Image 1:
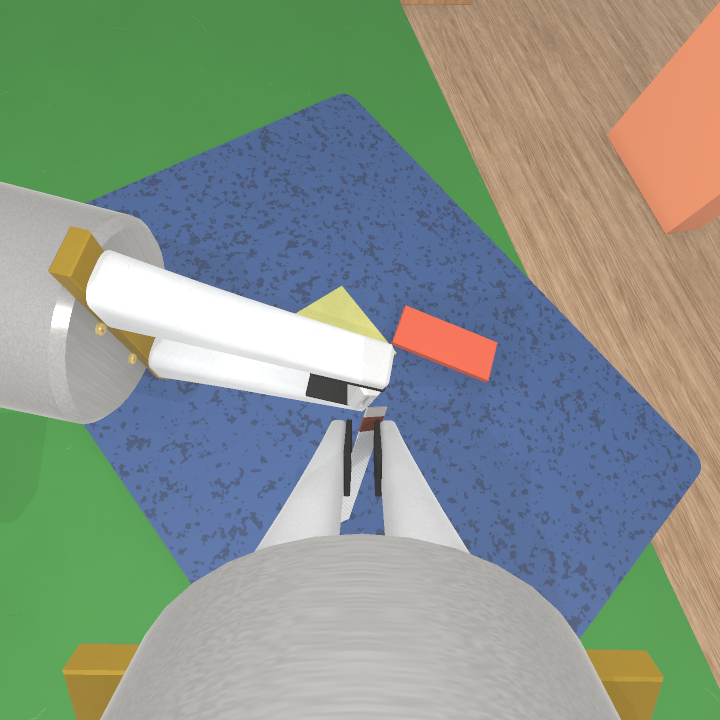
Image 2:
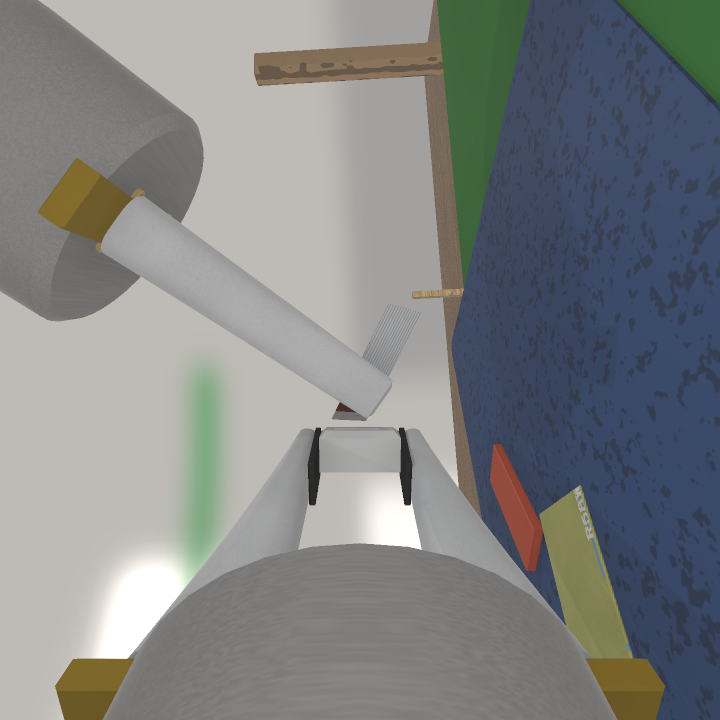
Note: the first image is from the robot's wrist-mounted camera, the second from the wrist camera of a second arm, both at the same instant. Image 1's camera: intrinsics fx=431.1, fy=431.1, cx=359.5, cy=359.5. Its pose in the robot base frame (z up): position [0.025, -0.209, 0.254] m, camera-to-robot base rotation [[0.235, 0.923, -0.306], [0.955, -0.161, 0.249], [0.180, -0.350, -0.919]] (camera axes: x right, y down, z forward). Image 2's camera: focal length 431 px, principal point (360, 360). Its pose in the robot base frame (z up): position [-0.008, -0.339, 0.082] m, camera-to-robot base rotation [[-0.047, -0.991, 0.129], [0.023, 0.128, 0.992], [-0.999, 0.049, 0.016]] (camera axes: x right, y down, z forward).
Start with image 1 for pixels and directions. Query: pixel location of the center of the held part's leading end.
(377, 407)
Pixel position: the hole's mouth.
(364, 401)
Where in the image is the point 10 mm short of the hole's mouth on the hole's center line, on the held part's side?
(364, 426)
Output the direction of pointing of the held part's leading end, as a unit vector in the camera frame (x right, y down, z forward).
[0.31, -0.95, -0.08]
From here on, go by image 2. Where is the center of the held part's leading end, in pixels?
(349, 419)
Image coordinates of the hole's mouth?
(356, 428)
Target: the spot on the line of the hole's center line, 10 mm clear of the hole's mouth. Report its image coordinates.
(356, 403)
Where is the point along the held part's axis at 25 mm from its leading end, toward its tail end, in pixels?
(375, 367)
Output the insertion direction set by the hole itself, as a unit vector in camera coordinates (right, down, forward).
[0.00, 0.99, 0.11]
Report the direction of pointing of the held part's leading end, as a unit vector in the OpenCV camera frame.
[-0.42, 0.84, 0.34]
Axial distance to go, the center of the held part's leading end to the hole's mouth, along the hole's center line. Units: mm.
2 mm
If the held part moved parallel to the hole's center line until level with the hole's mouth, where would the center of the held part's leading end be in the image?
(349, 425)
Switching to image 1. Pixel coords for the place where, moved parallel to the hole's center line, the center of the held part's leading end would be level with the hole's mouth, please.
(377, 400)
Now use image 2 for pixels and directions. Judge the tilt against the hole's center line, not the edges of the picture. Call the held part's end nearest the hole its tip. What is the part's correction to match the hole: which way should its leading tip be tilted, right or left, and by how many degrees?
Right, 24 degrees
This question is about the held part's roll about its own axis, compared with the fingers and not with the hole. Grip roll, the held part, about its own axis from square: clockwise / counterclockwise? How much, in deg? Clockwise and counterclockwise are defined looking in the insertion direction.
30° counterclockwise
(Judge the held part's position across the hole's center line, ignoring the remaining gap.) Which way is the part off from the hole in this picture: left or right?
left
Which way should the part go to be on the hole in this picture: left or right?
right
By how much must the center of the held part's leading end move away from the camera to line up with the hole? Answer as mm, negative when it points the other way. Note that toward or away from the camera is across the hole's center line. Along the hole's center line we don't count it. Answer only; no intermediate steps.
-5
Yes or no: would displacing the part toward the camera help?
Yes
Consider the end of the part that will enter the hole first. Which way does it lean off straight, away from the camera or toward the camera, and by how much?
Away from the camera, 16°
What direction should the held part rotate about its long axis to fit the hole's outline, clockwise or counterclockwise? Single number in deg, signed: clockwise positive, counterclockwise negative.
+36
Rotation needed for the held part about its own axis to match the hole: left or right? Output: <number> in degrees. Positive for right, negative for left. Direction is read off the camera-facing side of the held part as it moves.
-36
